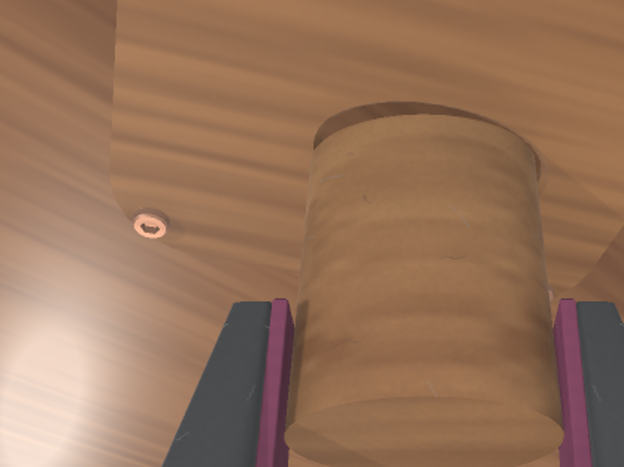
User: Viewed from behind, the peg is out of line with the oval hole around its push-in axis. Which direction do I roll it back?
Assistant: Clockwise
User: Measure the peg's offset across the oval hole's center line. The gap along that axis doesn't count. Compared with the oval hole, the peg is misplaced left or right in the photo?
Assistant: Left
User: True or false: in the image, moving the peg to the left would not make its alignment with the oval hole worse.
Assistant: False
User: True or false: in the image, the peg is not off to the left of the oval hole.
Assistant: False
